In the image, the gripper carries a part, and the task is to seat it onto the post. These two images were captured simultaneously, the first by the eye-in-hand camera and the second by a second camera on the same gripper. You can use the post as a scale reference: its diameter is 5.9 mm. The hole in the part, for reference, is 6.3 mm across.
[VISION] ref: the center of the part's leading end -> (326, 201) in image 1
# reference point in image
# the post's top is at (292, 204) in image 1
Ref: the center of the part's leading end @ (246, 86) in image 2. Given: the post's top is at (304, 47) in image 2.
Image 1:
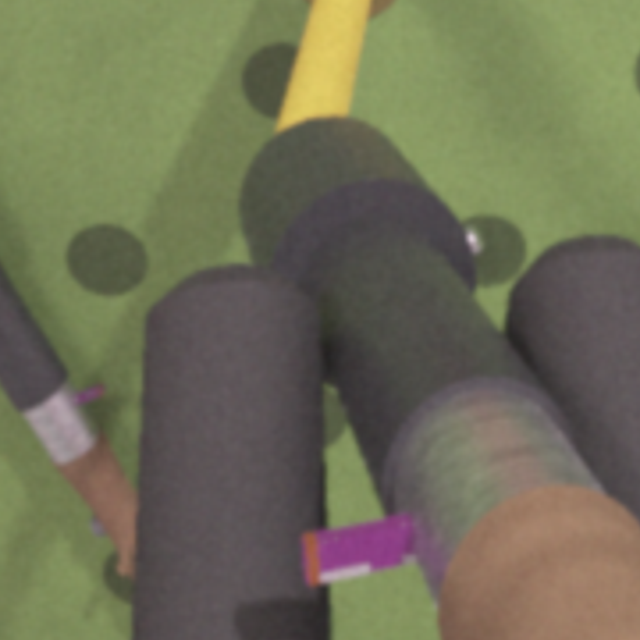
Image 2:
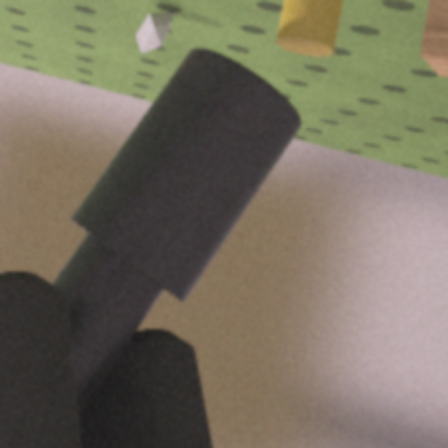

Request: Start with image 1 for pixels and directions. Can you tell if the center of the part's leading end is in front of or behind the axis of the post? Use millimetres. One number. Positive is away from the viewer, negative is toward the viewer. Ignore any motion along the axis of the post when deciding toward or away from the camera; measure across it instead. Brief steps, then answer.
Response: Image 1: leading end at (326, 201), post at (292, 204)
Image 2: leading end at (246, 86), post at (304, 47)
Let g be the gap along the axis, d the offset away from image 1's camera, and s the offset to the right in image 1
s ≈ 2.6 mm
In image 1 it looks -0.8 mm out along the axis: 0.52 g + 0.85 d - 0.02 s = -0.8
In image 2 it looks 5.1 mm out along the axis: 0.96 g - 0.09 d - 0.25 s = 5.1
Solving: g = 5.6 mm, d = -4.3 mm
Answer: -4.3
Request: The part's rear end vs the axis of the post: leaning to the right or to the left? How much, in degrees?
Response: 10° right
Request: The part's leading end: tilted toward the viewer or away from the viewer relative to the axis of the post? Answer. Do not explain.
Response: away
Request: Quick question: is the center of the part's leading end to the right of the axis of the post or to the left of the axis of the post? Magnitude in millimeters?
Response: 2.6 mm right
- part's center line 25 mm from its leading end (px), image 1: (384, 304)
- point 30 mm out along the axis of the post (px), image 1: (229, 457)
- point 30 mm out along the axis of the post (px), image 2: (243, 342)
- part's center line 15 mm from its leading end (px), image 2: (162, 207)
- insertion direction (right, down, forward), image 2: [0.25, -0.94, 0.24]
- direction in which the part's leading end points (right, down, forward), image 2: [0.59, -0.78, 0.21]
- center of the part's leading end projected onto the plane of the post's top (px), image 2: (257, 34)
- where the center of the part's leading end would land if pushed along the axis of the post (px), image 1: (334, 165)
